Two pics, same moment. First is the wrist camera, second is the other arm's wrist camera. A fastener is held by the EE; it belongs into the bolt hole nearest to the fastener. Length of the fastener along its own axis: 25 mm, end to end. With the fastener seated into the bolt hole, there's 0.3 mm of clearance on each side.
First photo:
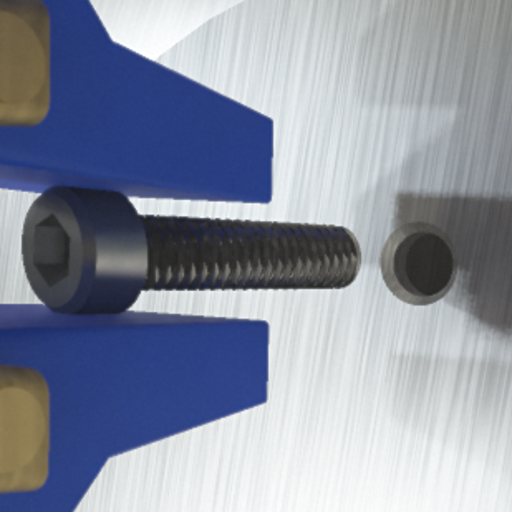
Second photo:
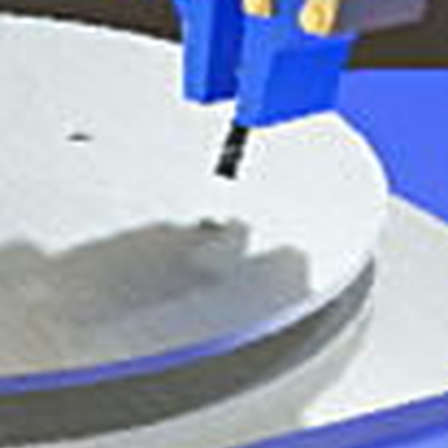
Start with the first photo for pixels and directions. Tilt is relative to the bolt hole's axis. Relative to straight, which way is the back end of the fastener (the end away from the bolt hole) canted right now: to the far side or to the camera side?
Far side
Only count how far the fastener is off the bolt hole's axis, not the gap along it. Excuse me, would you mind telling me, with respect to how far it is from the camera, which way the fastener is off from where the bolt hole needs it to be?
Too far from the camera
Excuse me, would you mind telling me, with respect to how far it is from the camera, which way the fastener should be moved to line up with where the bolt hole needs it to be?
Nearer the camera
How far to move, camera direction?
3 mm toward the camera.
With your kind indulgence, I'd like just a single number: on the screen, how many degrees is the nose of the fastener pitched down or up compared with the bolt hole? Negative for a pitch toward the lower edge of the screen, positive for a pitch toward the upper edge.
+2°
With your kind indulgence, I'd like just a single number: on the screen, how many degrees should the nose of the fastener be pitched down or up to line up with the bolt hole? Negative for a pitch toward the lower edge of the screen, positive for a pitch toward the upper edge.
-2°
